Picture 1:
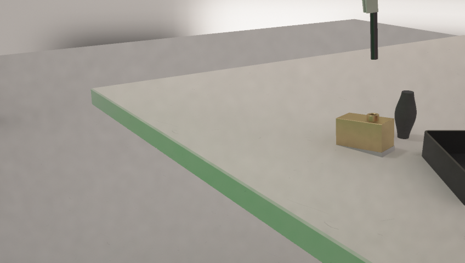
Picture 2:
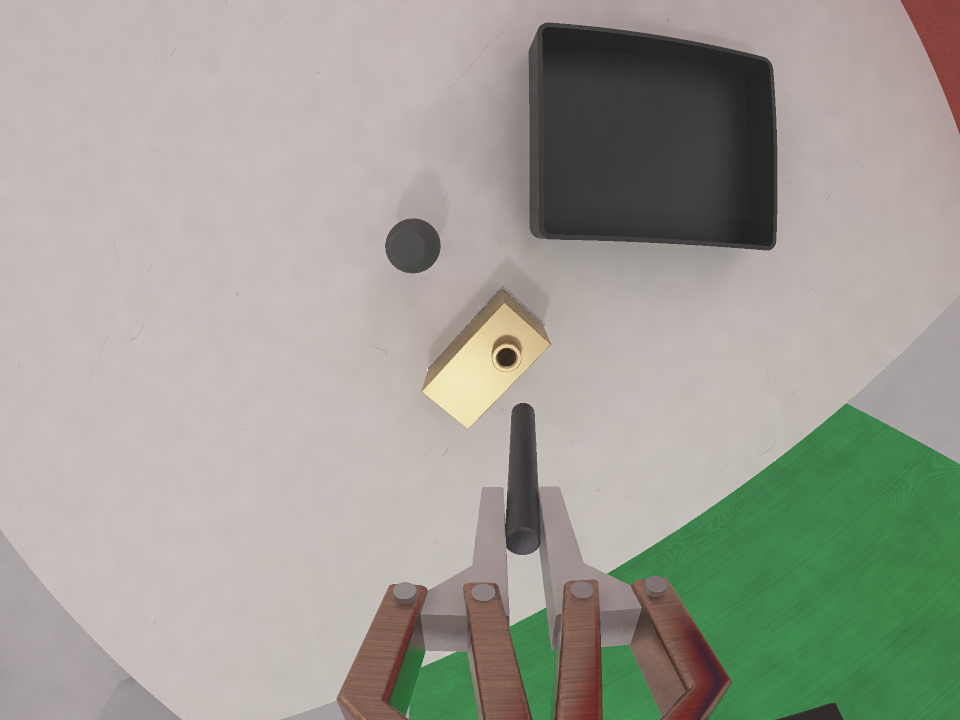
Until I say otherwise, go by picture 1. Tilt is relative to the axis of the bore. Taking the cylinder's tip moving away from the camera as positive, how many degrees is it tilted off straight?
-4°
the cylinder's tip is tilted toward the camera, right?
yes
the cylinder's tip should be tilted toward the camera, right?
no
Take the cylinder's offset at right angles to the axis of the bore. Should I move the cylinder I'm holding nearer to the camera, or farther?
I should move it farther.
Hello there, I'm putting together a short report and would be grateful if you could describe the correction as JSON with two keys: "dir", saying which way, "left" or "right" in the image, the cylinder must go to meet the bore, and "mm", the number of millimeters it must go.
{"dir": "left", "mm": 1.4}
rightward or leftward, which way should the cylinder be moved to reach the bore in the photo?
leftward
